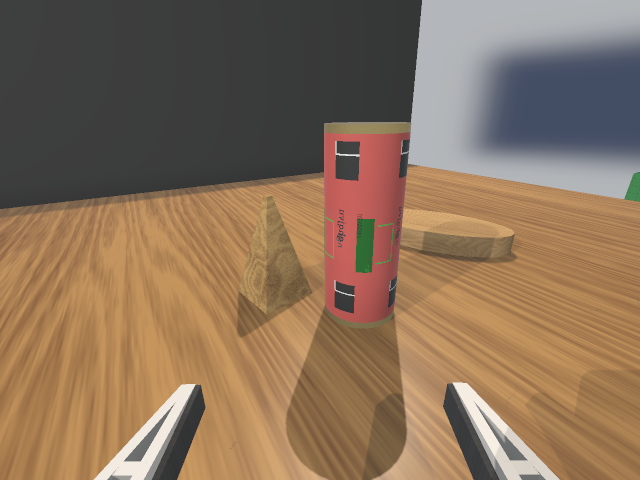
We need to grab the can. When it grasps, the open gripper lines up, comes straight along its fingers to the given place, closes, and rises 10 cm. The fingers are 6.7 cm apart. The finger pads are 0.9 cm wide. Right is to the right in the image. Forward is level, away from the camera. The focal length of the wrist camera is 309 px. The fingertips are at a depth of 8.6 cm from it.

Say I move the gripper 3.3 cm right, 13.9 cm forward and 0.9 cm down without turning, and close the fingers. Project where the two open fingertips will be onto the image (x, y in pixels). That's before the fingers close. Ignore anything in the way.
[321, 239] and [416, 238]

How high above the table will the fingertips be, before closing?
5.7 cm

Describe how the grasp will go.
It's held firmly, and lifts cleanly.

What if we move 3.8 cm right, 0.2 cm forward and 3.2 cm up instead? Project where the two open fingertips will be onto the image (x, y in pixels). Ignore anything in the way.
[341, 293] and [616, 291]

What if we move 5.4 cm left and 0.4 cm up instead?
[5, 385] and [249, 384]

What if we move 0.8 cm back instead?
[192, 422] and [456, 420]

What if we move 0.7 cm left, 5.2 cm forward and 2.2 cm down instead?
[236, 336] and [381, 335]
